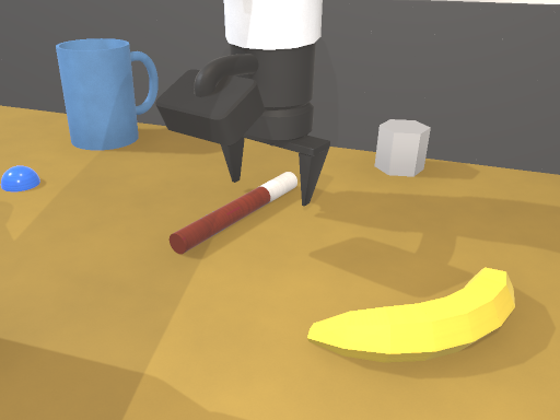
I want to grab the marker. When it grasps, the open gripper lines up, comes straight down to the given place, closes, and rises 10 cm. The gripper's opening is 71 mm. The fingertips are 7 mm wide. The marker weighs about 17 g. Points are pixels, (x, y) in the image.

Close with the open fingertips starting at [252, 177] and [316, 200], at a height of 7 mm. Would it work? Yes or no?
Yes
